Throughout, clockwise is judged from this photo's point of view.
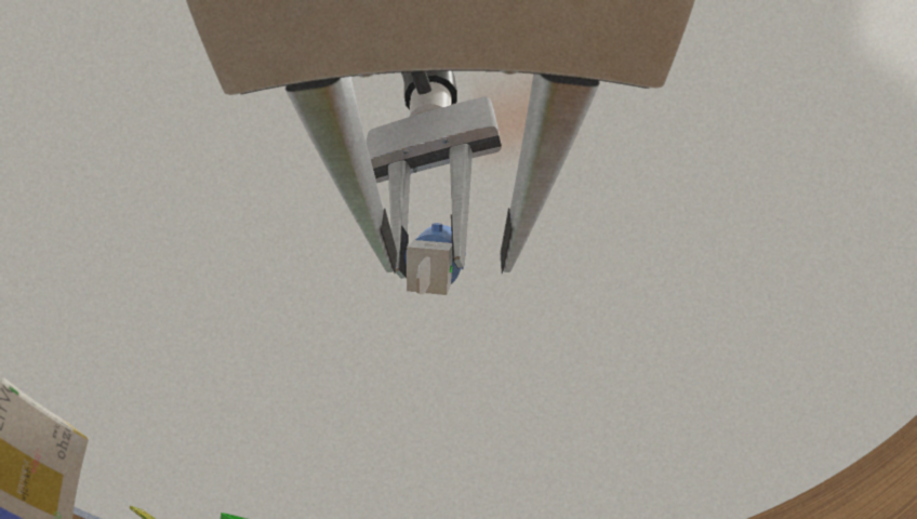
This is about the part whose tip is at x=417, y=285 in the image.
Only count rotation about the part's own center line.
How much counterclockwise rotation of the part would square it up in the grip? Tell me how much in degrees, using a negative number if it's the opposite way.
+17
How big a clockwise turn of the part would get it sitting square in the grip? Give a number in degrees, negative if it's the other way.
-17
